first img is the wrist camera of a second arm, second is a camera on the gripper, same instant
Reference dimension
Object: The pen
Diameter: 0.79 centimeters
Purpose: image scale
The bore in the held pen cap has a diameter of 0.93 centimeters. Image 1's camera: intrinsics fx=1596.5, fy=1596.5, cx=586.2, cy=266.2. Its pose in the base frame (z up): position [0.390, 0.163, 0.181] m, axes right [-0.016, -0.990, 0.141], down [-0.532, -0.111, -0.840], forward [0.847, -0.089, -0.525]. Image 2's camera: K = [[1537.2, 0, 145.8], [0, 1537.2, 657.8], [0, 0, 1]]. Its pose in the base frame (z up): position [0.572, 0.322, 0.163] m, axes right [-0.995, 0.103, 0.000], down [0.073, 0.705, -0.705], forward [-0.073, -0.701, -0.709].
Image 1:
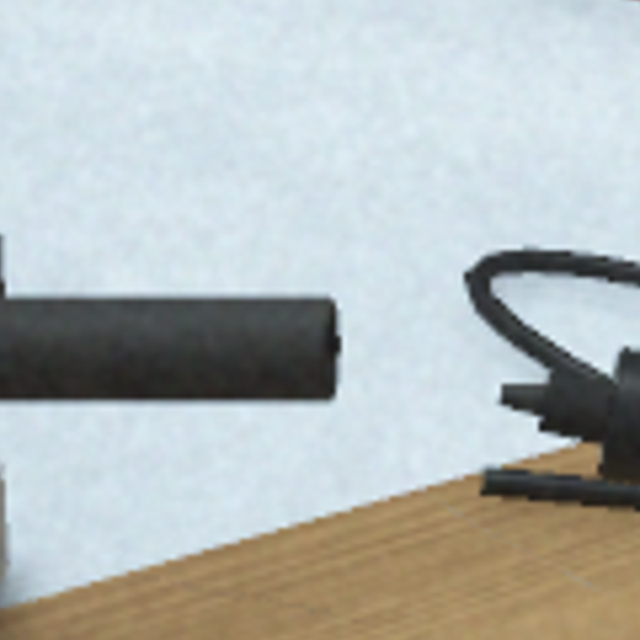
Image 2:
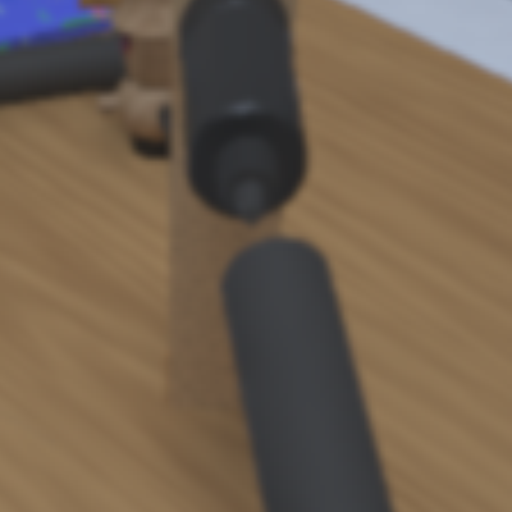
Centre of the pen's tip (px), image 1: (500, 394)
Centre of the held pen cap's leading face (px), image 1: (333, 350)
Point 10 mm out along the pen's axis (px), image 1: (417, 380)
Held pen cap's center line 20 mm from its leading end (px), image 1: (160, 349)
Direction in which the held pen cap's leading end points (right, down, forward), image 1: [1.00, 0.00, 0.01]
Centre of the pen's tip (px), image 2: (252, 217)
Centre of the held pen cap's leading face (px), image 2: (275, 280)
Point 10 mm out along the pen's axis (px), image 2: (256, 260)
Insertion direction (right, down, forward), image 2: [0.00, -0.71, 0.71]
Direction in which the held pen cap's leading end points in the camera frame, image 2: [-0.10, -0.79, 0.60]
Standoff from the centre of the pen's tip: 0.0199 m
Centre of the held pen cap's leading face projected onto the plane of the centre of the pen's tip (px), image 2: (265, 191)
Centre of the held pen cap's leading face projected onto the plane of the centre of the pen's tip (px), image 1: (502, 378)
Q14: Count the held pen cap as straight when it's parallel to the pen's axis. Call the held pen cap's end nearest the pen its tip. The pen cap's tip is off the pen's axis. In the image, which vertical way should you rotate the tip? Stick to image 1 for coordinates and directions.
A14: Down
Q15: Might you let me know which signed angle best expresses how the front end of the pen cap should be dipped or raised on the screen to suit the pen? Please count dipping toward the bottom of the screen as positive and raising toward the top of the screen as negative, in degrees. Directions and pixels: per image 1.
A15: +9°
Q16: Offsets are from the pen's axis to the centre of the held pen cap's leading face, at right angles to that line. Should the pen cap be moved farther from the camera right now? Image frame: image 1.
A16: Yes
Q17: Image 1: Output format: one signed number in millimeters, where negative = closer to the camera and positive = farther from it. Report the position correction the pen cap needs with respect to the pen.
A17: 3.2
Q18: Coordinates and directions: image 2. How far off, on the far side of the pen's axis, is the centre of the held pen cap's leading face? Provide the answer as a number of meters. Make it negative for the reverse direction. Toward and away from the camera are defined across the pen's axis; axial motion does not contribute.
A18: -0.0031
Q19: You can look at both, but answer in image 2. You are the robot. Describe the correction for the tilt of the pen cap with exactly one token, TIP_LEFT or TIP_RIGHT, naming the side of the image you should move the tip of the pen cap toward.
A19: TIP_RIGHT
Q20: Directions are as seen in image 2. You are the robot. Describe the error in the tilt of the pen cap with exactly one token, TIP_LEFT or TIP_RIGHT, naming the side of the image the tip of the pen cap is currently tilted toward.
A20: TIP_LEFT
